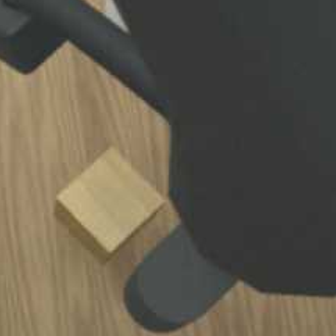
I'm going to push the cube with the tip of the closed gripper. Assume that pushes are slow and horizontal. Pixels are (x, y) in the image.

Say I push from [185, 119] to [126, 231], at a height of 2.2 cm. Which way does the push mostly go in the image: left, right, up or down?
down

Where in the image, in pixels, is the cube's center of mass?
[107, 208]

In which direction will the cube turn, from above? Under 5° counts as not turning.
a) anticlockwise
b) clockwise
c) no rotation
b
